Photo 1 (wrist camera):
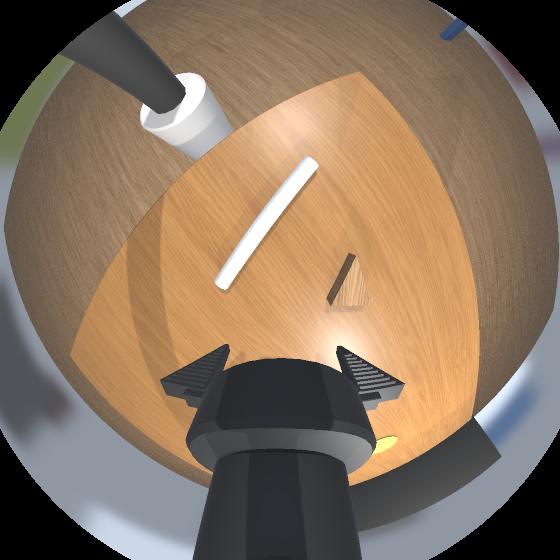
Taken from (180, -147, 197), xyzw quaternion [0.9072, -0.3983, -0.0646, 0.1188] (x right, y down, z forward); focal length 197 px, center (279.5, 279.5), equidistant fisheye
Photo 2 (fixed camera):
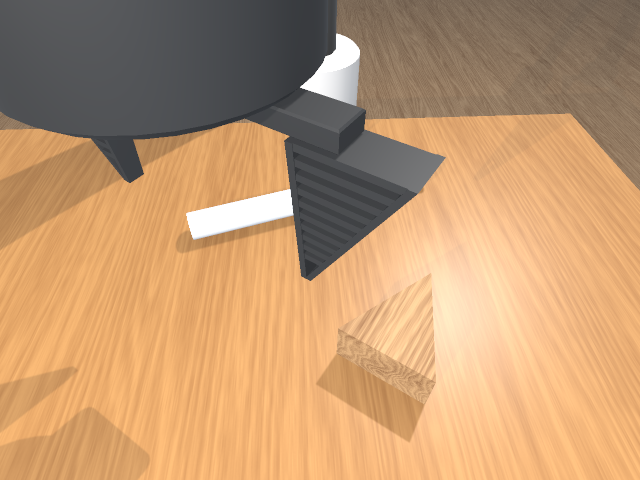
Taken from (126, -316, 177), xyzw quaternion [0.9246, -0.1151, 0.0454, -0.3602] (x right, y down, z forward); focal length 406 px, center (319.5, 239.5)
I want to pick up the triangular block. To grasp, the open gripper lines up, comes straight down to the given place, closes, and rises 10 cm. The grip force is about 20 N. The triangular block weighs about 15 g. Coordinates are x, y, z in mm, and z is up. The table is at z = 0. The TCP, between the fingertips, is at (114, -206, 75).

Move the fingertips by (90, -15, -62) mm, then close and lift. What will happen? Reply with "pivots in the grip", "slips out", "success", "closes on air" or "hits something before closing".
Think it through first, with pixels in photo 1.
Open fingertips: (316, 260) and (391, 263)
Their height above the table: 13 mm
Way in: clear.
The fingers overlap it by 10 mm from their tips.
Width at the pads: 8 mm
Once gripped, the pads press on it about 25° from head-on.
Weight: about 15 g
Center of mass: (350, 286), 26 mm horizontally from the middle of where it's gripped
The pads can hold that.
Answer: success

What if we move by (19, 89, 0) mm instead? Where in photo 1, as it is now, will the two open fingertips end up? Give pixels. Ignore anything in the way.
(155, 253) and (264, 250)

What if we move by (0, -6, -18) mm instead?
(240, 340) and (336, 341)
